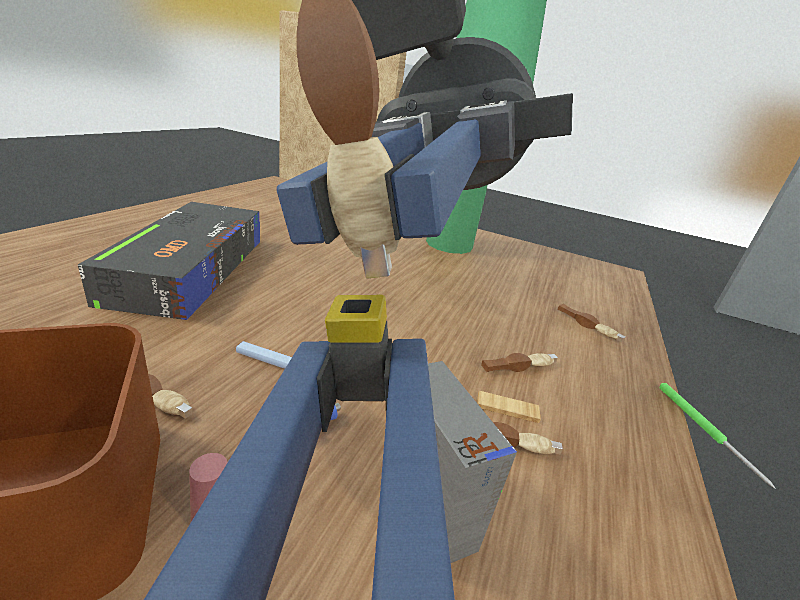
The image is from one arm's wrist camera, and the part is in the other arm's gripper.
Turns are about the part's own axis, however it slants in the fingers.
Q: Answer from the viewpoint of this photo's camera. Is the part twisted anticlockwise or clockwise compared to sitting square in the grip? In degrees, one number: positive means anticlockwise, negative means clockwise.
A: +11

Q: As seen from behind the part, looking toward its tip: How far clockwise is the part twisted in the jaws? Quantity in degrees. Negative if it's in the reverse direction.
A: -11

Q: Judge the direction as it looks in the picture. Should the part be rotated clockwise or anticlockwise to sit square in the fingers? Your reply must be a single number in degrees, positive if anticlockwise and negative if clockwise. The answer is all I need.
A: -11
